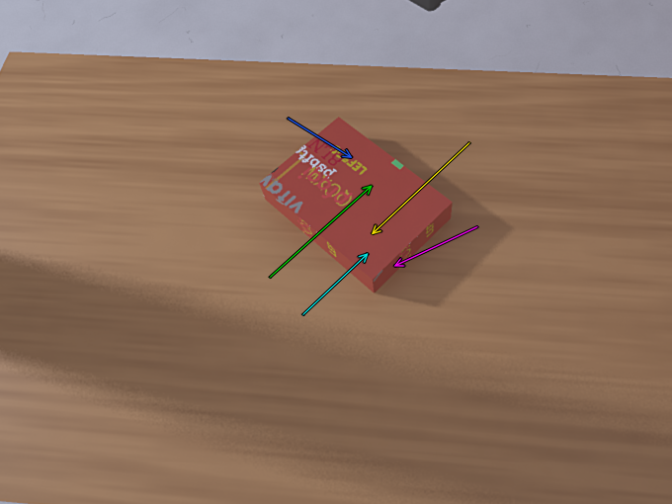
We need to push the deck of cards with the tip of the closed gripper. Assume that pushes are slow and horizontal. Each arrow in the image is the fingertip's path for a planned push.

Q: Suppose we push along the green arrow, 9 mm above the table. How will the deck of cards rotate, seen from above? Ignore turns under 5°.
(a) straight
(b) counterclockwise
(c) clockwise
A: a
